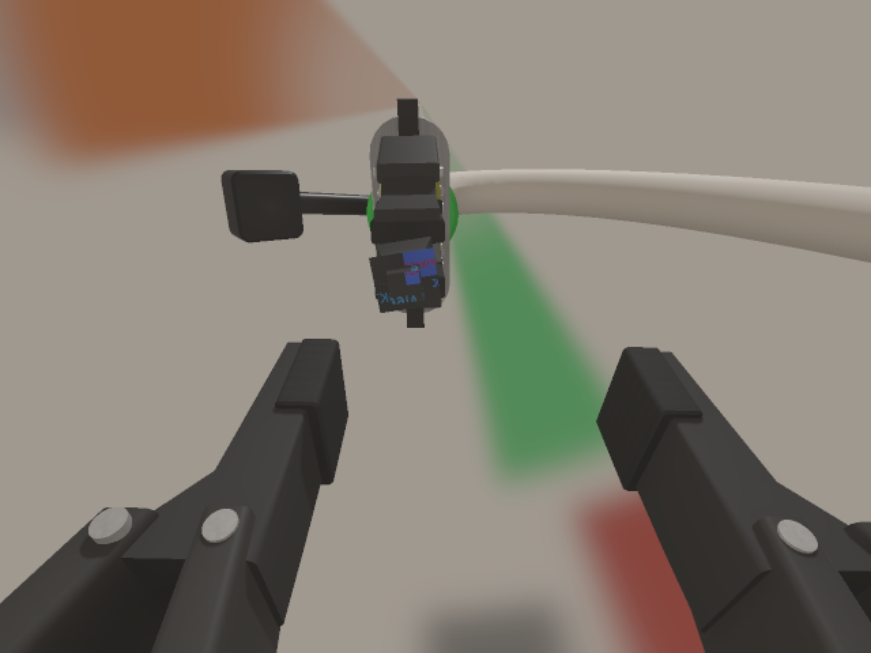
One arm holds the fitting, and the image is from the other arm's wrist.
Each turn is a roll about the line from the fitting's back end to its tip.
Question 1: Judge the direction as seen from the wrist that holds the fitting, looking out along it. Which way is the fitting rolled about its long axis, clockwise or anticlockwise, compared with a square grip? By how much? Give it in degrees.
7.4° clockwise
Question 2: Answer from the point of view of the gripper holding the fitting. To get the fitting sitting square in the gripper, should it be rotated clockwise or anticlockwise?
anticlockwise
